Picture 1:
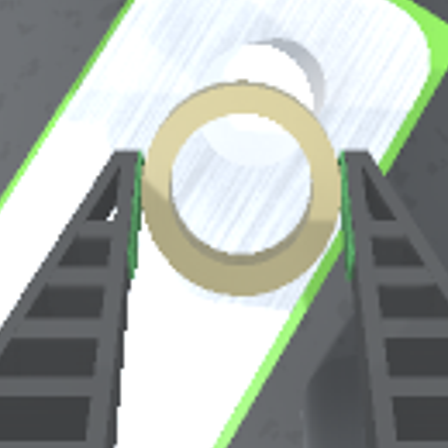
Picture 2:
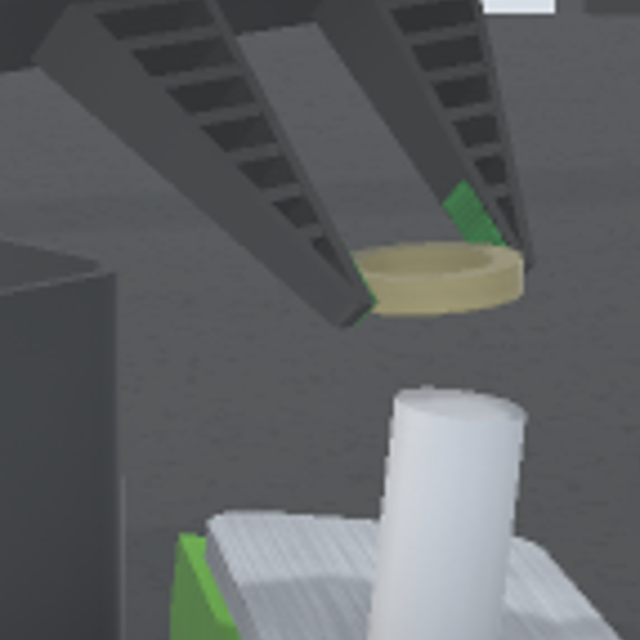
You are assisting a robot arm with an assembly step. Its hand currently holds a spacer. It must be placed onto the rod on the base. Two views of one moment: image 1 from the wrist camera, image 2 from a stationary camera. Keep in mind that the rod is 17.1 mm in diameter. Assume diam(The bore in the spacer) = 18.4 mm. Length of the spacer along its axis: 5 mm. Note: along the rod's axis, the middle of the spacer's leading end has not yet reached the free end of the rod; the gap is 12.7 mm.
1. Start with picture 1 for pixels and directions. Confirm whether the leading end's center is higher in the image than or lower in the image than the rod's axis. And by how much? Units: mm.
lower, 8.3 mm

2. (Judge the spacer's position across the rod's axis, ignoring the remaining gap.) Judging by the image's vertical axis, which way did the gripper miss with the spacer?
Down

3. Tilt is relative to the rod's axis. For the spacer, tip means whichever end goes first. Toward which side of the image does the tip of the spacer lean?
Left

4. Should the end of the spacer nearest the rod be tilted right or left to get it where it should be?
right

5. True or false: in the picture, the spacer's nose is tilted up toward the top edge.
True
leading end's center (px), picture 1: (241, 179)
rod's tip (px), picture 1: (254, 104)
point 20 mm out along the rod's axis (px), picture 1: (234, 118)
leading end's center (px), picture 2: (427, 294)
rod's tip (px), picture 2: (460, 404)
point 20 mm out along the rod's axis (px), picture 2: (478, 253)
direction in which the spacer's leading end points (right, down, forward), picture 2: [0.06, 1.00, 0.07]
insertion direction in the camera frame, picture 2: [-0.11, 0.99, 0.06]
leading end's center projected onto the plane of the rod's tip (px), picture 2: (416, 389)
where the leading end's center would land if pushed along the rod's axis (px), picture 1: (253, 165)

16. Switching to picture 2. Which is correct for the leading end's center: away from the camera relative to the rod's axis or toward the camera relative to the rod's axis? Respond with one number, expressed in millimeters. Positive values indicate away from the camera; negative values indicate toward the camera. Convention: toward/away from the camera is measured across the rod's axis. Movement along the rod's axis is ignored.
5.8

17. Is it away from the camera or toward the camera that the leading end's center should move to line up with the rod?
toward

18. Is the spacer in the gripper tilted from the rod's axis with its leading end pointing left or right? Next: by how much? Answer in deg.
right, 9.7°
